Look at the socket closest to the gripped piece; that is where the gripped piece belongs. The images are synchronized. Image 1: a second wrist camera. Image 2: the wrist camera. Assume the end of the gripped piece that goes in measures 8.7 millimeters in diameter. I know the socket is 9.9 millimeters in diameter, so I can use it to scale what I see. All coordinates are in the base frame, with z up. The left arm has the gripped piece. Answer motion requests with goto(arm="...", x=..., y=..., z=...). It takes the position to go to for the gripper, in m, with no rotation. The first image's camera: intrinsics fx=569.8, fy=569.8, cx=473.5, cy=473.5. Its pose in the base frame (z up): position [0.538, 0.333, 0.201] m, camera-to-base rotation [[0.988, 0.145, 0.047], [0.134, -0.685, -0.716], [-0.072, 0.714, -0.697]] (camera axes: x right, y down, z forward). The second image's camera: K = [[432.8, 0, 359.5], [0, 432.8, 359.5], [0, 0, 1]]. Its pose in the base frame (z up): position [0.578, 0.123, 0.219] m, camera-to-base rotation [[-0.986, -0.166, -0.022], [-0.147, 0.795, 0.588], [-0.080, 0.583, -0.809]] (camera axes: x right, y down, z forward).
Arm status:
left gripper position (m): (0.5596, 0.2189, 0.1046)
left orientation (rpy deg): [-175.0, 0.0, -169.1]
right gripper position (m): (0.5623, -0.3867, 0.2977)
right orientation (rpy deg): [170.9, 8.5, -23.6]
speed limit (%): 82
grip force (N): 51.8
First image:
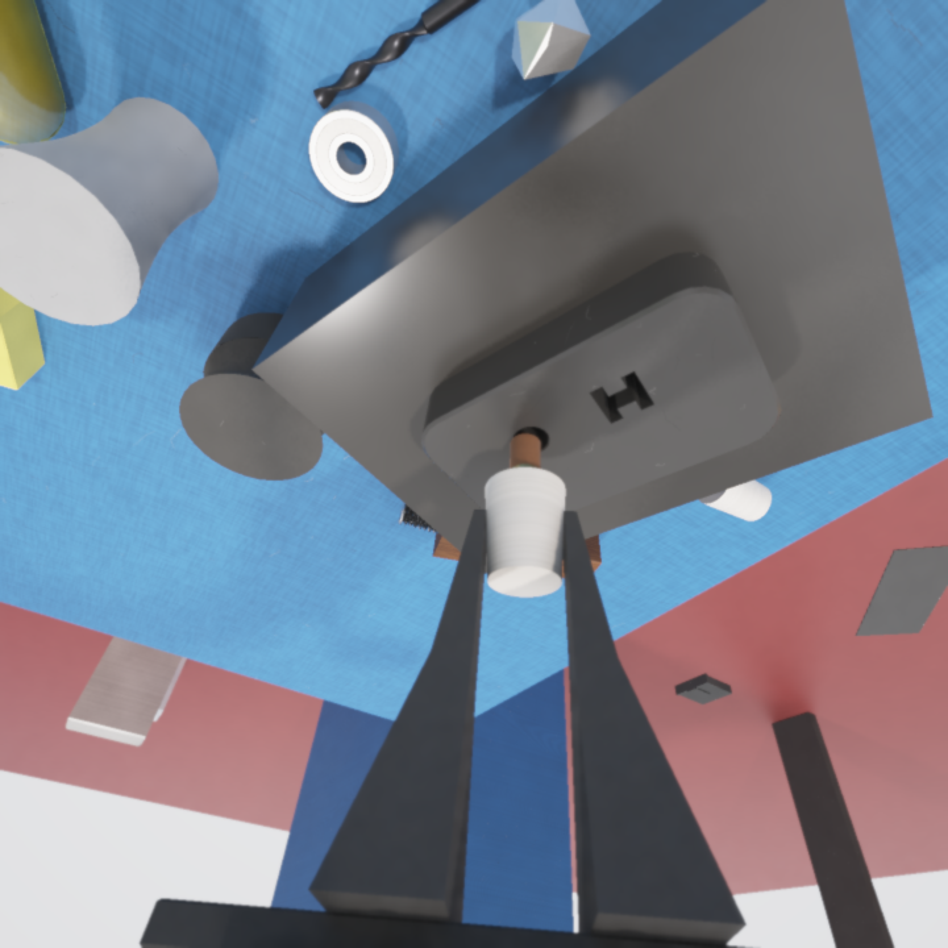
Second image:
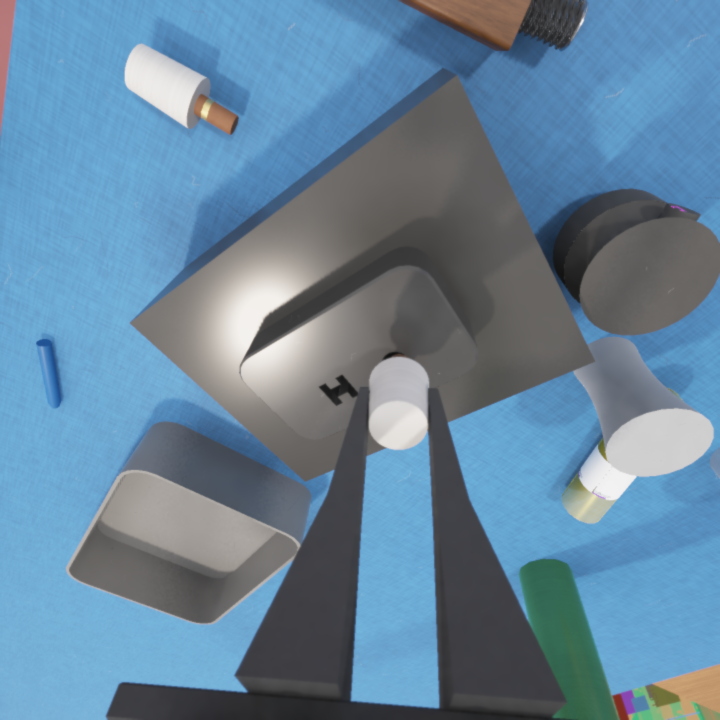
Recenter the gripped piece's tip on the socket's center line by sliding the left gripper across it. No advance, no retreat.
goto(arm="left", x=0.5612, y=0.2194, z=0.1046)
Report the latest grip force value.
51.8 N
